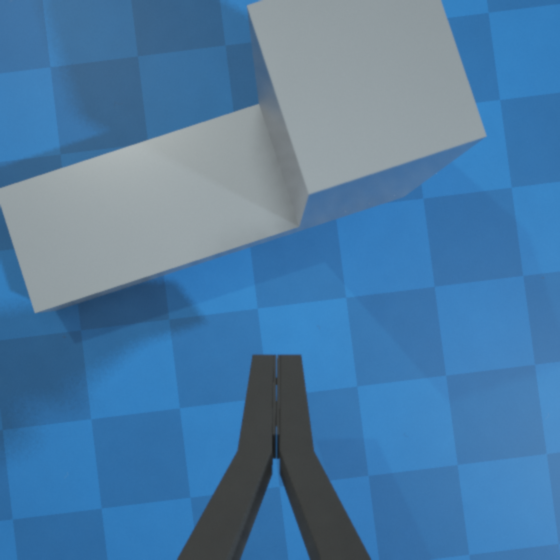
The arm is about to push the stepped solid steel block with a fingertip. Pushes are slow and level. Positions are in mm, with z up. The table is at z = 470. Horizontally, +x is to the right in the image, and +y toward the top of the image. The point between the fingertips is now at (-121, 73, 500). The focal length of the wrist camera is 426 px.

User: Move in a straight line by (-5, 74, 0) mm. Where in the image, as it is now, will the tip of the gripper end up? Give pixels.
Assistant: (261, 105)

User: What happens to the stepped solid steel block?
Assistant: It slides along with almost no turn.
